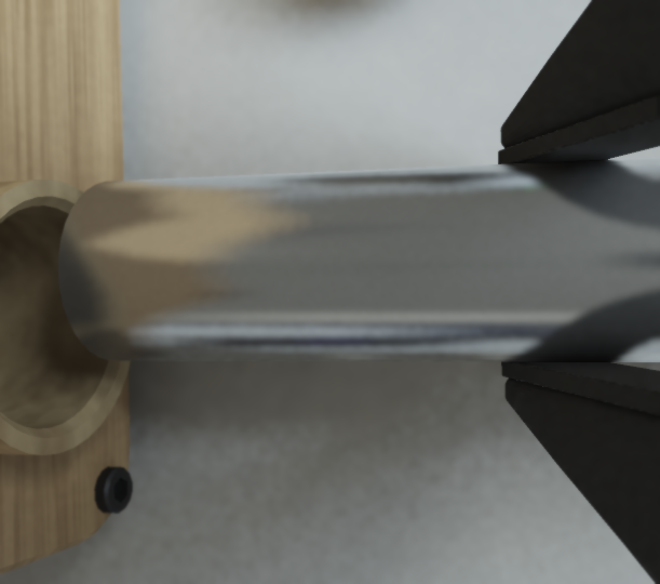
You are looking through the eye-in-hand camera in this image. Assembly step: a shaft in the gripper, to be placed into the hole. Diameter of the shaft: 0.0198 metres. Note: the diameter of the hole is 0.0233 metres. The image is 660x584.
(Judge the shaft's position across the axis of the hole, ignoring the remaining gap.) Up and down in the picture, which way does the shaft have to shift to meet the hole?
Down
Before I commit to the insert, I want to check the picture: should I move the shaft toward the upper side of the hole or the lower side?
Move it toward the lower side in the picture.
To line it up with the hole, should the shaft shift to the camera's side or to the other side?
the camera's side
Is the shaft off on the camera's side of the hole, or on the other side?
the other side
